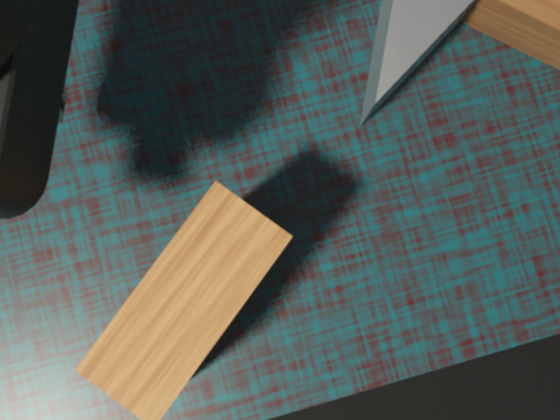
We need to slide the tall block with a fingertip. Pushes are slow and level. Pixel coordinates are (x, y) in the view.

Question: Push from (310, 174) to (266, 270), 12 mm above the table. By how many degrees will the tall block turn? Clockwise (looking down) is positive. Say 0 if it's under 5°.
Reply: 12
